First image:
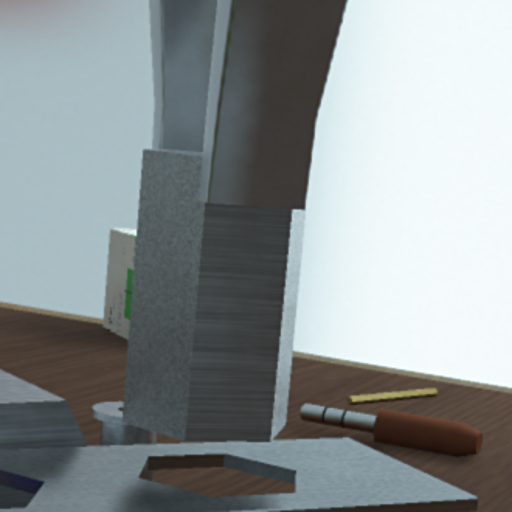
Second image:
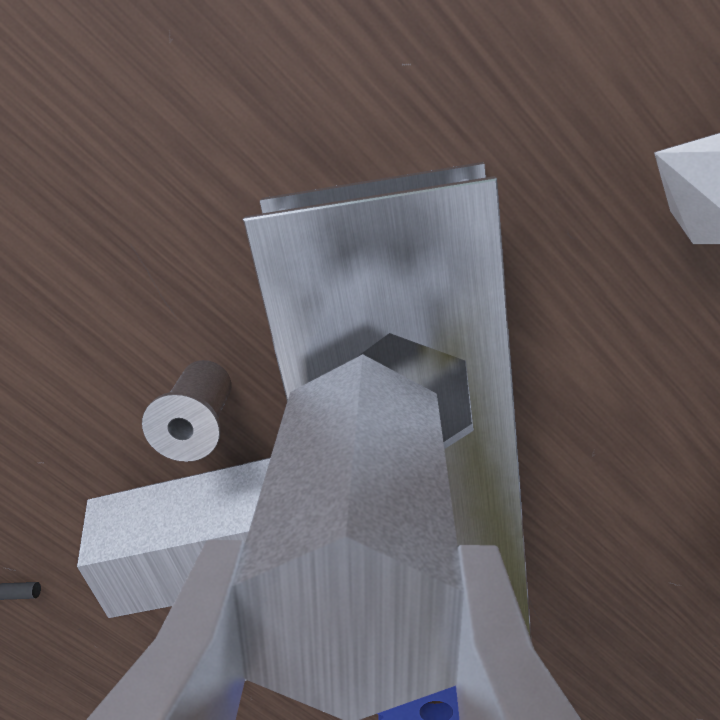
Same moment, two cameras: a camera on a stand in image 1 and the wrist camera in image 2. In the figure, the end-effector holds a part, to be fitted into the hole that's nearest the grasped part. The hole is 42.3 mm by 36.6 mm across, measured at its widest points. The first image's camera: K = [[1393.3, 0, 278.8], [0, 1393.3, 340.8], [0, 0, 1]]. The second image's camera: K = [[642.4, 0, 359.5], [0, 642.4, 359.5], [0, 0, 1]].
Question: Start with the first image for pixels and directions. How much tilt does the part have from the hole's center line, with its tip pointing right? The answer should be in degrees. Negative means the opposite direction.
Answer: 0

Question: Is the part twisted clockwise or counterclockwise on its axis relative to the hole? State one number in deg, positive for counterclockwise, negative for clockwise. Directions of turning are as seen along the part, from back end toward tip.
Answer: -9

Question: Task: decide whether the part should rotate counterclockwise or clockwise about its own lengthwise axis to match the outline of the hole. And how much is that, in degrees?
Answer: counterclockwise, 9°

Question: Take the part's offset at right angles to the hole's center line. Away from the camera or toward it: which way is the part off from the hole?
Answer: away

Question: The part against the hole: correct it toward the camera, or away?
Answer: toward the camera
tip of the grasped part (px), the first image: (205, 423)
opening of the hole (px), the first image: (219, 474)
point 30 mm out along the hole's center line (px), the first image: (230, 351)
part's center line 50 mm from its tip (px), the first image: (223, 219)
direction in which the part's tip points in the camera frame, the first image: [-0.09, 0.98, 0.16]
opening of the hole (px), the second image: (401, 405)
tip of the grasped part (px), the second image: (363, 429)
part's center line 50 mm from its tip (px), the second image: (353, 571)
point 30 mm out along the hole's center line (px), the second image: (402, 470)
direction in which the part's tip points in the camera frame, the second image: [0.04, -0.43, 0.90]
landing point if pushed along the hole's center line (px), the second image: (364, 409)
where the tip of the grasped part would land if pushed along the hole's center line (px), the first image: (202, 463)

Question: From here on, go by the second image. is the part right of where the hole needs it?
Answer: no

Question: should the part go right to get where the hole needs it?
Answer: yes
